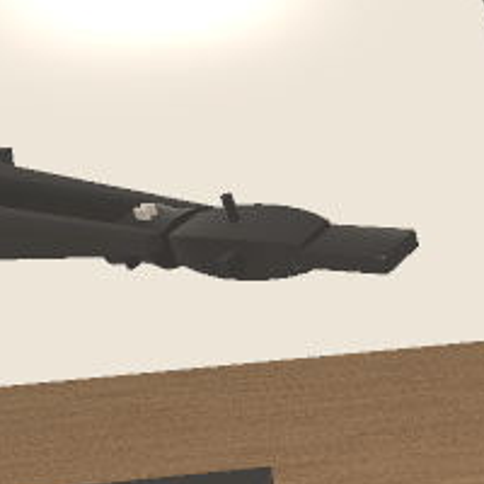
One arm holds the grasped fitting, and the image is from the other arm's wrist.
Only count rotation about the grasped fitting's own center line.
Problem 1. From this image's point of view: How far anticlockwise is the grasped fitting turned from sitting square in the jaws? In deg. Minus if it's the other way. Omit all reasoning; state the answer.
17
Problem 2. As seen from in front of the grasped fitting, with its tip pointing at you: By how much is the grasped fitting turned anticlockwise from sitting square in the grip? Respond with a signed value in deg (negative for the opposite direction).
17
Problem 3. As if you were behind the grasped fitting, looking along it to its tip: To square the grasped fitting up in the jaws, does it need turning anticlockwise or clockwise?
Anticlockwise
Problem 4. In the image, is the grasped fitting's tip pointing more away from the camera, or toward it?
Toward
